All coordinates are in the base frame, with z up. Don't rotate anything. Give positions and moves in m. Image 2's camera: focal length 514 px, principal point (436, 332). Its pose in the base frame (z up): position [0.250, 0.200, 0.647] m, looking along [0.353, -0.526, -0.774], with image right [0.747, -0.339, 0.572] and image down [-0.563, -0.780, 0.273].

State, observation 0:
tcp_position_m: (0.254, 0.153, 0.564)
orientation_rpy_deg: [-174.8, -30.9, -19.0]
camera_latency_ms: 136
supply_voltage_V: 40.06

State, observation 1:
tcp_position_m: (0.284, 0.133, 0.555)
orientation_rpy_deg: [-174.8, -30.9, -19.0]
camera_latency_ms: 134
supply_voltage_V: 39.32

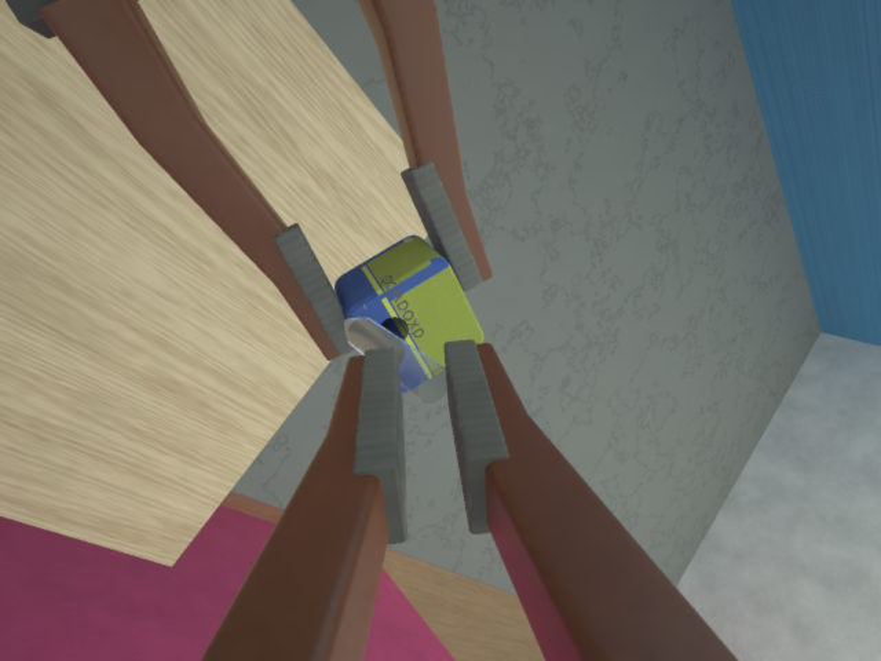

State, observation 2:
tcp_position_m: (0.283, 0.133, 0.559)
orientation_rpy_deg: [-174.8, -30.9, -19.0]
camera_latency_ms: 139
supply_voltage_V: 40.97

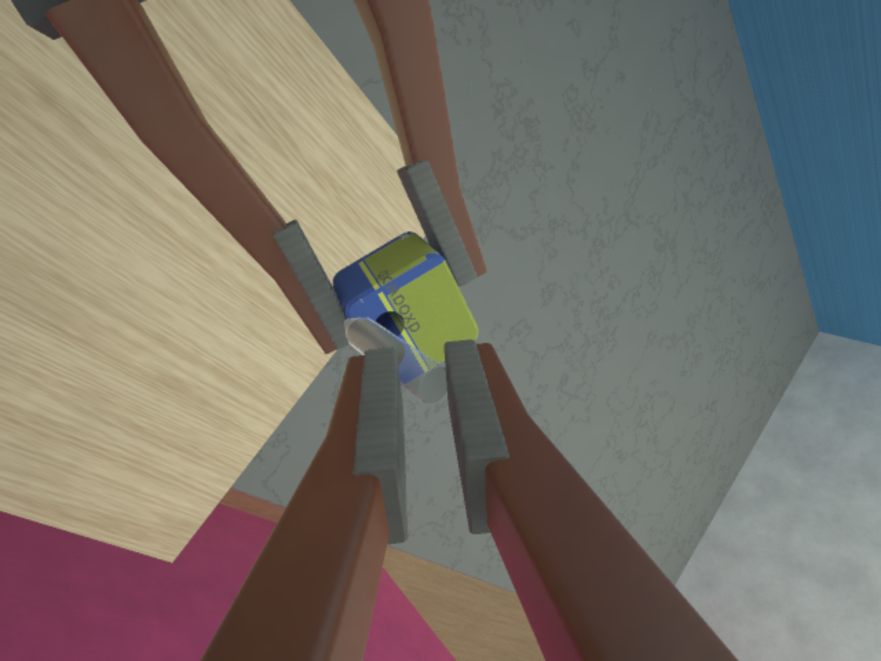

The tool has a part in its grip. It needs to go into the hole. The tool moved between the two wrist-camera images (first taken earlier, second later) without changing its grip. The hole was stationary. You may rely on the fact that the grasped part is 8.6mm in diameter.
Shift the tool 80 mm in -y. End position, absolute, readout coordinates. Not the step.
(0.283, 0.053, 0.559)

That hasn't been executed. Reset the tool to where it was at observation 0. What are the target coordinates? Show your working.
Now at (0.283, 0.133, 0.559)
Move by (-0.029, 0.020, 0.005)
x: 0.283 - 0.029 = 0.254
y: 0.133 + 0.020 = 0.153
z: 0.559 + 0.005 = 0.564
Answer: (0.254, 0.153, 0.564)
